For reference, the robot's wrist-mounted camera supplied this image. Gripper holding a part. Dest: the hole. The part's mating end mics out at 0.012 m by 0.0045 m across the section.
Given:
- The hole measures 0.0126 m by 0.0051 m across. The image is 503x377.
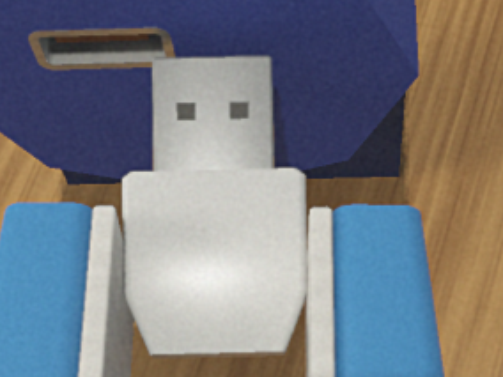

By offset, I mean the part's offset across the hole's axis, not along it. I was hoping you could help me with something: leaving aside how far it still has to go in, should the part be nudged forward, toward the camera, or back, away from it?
back

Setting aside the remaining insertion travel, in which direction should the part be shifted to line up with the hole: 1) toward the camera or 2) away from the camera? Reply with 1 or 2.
2

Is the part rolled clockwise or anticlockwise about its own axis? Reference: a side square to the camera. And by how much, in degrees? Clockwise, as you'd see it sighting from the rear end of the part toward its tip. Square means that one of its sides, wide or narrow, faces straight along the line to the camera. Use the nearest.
2° anticlockwise

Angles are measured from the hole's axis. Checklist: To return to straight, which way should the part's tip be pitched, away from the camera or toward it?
The tip should be pitched 14° away from the camera.

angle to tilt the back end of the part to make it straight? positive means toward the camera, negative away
+14°

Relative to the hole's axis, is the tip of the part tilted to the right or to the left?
left

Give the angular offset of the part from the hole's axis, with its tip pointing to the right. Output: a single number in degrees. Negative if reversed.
-3

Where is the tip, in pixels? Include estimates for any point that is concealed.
(212, 63)

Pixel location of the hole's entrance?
(102, 49)

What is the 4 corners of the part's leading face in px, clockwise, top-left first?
(151, 57), (271, 54), (271, 69), (156, 71)

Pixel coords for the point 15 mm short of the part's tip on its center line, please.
(215, 206)

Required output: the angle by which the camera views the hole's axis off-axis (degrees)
57

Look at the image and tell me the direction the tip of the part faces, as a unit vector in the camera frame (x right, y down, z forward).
[-0.03, -0.99, 0.13]

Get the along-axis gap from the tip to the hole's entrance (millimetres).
2.1

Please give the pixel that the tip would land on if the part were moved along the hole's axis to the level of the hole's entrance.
(213, 45)

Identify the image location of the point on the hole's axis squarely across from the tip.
(101, 66)

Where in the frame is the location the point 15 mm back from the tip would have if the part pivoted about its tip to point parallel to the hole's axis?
(209, 194)
